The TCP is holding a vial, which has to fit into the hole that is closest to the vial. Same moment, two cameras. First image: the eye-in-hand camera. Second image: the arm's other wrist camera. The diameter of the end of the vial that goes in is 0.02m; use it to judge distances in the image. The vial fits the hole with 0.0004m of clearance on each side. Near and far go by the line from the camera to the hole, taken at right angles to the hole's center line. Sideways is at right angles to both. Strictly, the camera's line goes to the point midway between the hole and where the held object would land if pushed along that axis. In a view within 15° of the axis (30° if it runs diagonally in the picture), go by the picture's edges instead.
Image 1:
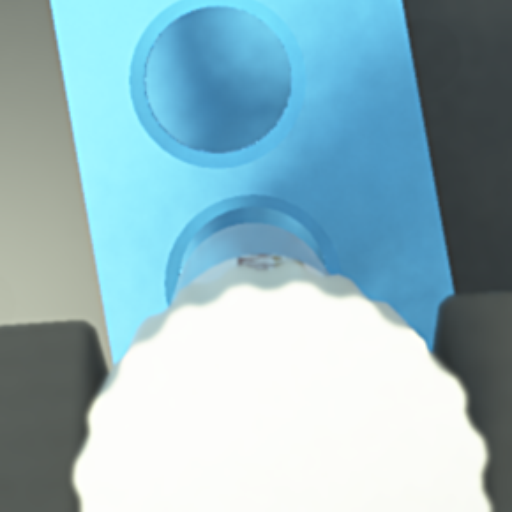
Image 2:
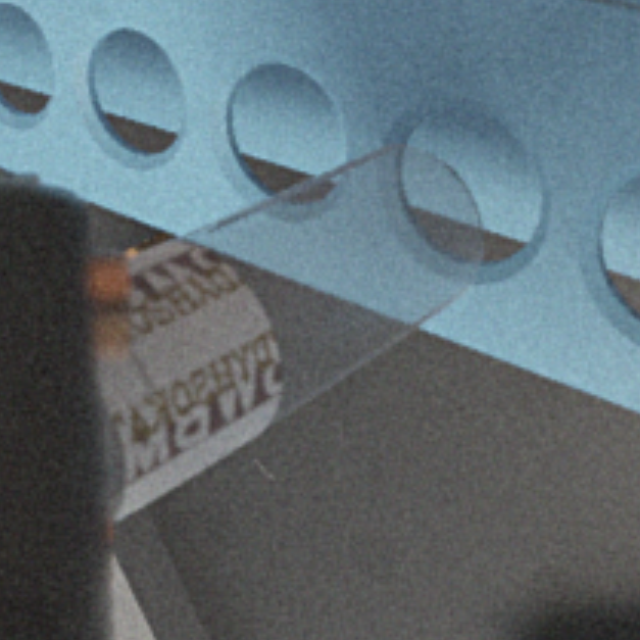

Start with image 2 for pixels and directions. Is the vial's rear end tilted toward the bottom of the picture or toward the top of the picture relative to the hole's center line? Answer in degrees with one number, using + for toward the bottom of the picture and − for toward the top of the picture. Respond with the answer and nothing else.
-4
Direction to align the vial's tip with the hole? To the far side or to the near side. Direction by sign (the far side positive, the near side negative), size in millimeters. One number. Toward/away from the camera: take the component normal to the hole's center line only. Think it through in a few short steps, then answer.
Tip at [414, 225], hole at [460, 193]
Gap along the axis ≈ 11.8 mm
Pushed straight in, it lands at [459, 192]
Its miss has a component of 1.1 px to the far side
Scale that way ≈ 6.59 px/mm
Offset = 1.1 / 6.59 = 0.2 mm
Answer: -0.2
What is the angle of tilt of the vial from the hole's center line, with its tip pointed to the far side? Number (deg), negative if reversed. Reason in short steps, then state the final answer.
Tip at [414, 225]
30 mm back along its center line: [247, 318]
If it were straight, that would be at [262, 333]
The difference has a component of 4.6 px to the far side
At about 7.1 px/mm, that's 4.6 / 7.1 = 0.6 mm
Its rear end leans asin(0.6 / 30) = 1° that way, so its tip points to the near side
Answer: -1
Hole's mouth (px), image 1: [253, 283]
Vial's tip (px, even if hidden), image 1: [253, 301]
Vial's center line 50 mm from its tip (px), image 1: [267, 394]
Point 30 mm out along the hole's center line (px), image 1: [254, 339]
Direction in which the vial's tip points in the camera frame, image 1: [-0.01, 0.08, 1.00]
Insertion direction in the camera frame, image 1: [0.01, 0.02, 1.00]
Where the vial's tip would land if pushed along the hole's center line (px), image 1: [252, 281]
